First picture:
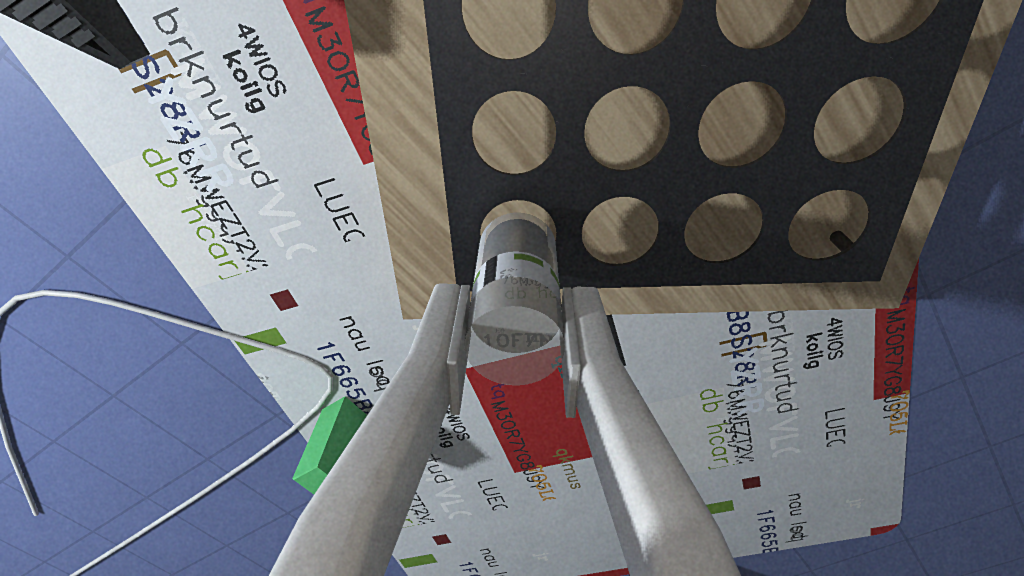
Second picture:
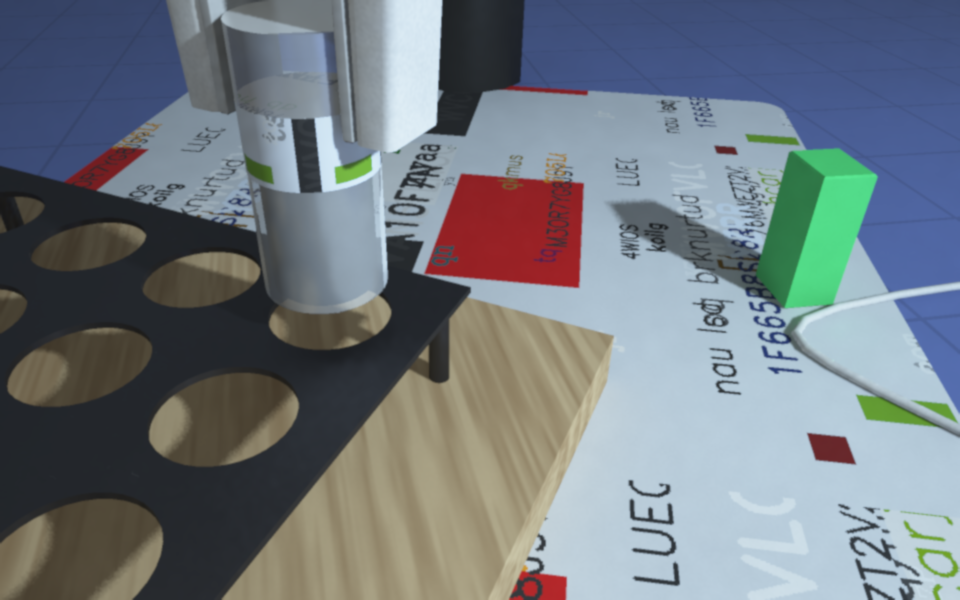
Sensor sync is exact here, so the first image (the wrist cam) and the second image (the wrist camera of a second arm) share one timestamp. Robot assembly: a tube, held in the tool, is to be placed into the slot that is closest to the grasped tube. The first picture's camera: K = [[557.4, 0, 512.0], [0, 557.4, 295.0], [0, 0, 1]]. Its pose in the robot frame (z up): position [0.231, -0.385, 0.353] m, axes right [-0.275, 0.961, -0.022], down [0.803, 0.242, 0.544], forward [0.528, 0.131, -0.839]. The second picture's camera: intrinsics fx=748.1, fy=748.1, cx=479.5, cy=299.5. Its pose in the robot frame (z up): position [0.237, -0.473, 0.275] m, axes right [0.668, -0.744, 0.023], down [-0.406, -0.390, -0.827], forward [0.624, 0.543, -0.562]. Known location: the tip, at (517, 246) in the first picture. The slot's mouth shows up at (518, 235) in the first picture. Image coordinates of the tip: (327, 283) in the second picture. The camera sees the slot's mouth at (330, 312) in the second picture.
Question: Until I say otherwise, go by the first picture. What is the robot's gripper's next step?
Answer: It's lined up and straight, so slide it straight in.
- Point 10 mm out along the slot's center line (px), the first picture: (517, 249)
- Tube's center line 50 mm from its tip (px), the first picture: (514, 338)
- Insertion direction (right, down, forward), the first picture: [0.02, -0.54, 0.84]
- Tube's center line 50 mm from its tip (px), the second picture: (300, 38)
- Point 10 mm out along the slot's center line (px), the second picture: (326, 272)
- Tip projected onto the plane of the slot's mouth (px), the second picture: (330, 312)
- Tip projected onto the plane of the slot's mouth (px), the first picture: (518, 235)
